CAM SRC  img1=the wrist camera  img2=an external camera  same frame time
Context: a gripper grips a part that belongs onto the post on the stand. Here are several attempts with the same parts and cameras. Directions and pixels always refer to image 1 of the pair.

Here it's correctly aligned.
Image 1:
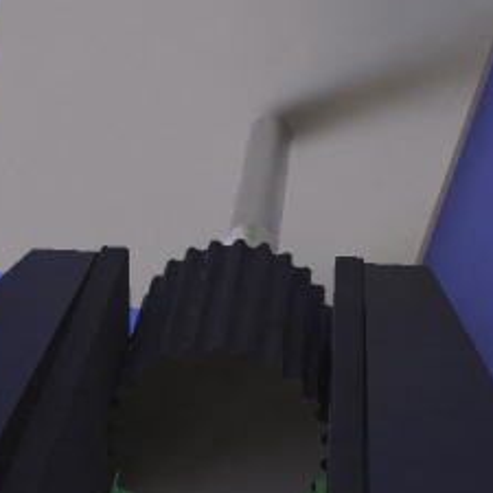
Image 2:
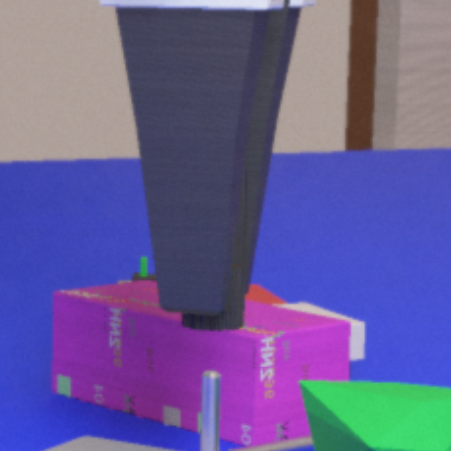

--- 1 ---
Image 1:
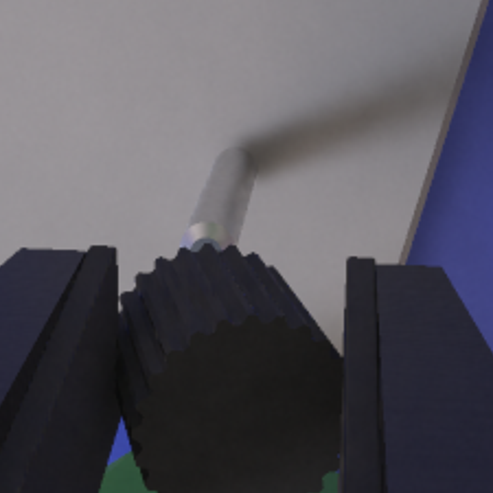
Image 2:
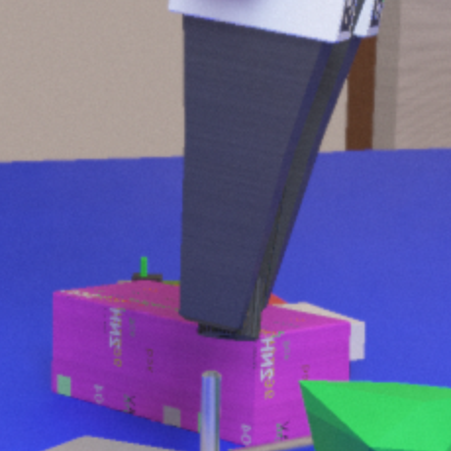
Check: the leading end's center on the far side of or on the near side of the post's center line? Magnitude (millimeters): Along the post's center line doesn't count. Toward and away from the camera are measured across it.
Far side, 3.5 mm
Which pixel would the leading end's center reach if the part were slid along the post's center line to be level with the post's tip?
[216, 294]

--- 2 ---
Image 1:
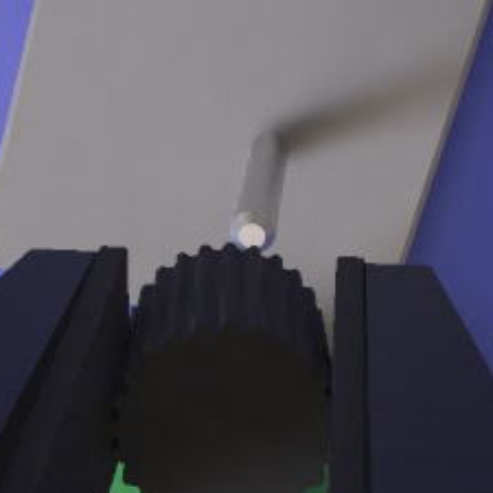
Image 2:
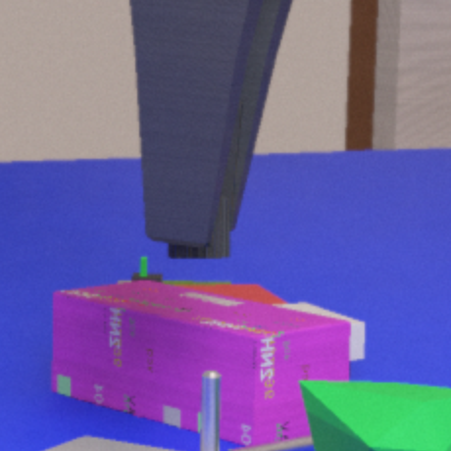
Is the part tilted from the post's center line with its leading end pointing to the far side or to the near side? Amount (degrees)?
Far side, 4.2 degrees
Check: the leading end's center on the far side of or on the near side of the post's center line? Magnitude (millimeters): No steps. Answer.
Near side, 4.1 mm
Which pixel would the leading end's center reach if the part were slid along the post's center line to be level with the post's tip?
[254, 200]

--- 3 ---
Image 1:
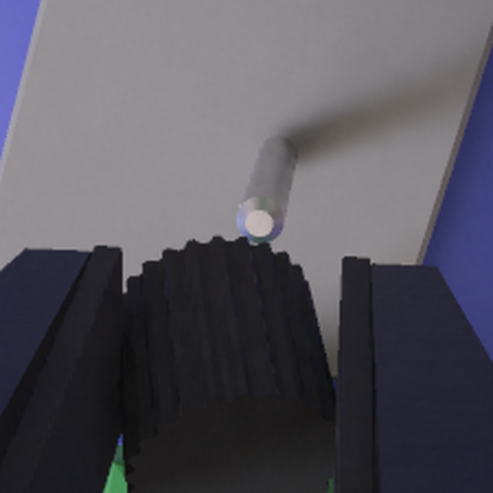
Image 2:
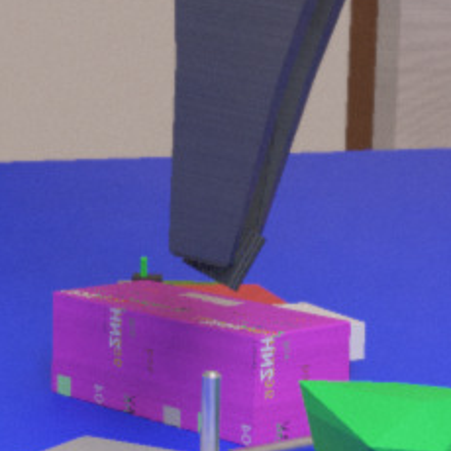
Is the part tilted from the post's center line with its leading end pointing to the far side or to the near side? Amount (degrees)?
Near side, 22.0 degrees
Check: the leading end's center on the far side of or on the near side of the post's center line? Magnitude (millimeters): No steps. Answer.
Near side, 0.3 mm
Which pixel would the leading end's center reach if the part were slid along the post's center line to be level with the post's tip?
[243, 215]
